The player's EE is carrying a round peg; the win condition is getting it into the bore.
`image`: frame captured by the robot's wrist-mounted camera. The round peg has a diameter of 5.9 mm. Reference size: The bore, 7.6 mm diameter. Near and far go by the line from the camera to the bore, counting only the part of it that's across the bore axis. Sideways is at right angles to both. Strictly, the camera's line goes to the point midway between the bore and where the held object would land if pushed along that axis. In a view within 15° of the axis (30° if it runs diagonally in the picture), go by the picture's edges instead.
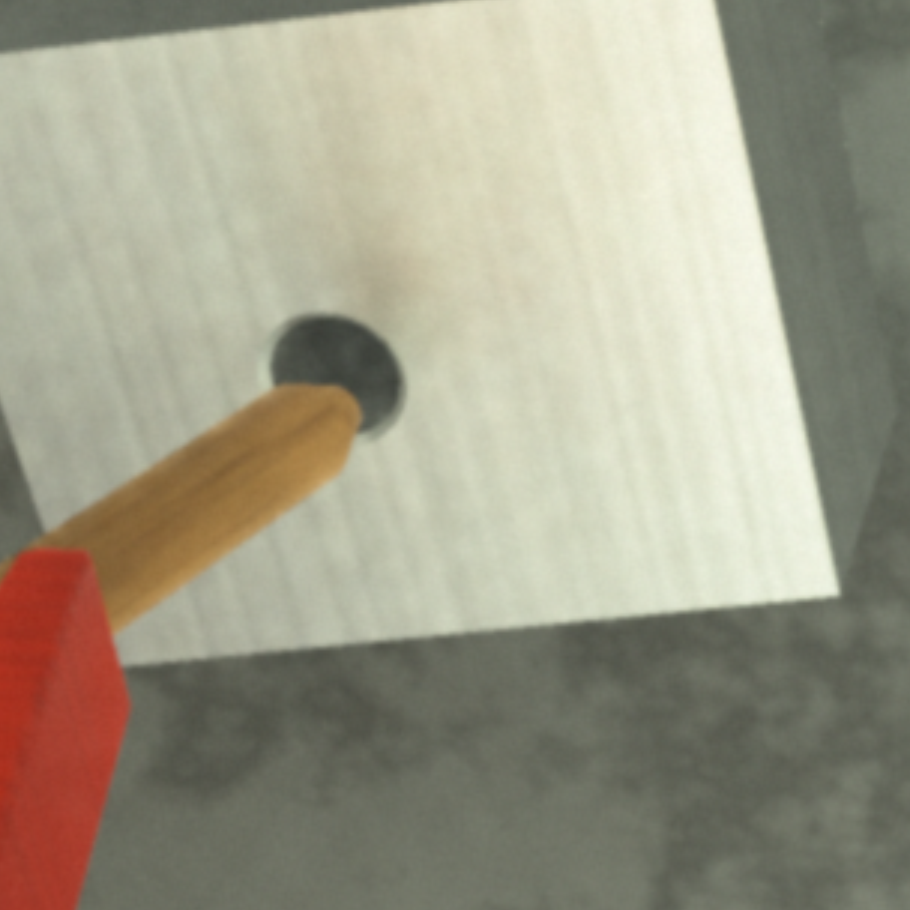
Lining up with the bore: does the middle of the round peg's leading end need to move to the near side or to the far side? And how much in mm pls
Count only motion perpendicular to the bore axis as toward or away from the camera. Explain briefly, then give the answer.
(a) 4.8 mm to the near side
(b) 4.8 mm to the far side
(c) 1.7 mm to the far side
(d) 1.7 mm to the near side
Tip at [337, 409], bore at [332, 380]
Gap along the axis ≈ 5.1 mm
Pushed straight in, it lands at [365, 372]
Its miss has a component of 25.7 px to the near side
Scale that way ≈ 15.03 px/mm
Offset = 25.7 / 15.03 = 1.7 mm
Answer: c

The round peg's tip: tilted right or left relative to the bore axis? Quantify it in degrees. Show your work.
Tip at [337, 409]
20 mm back along its center line: [111, 563]
If it were straight, that would be at [210, 579]
The difference has a component of 88.5 px left
At about 20.85 px/mm, that's 88.5 / 20.85 = 4.2 mm
Its rear end leans asin(4.2 / 20) = 12° that way, so its tip points right
Answer: right, 12 degrees
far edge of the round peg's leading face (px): [326, 426]
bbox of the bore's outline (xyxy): [267, 320, 397, 439]
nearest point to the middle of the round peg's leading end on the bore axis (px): [303, 418]
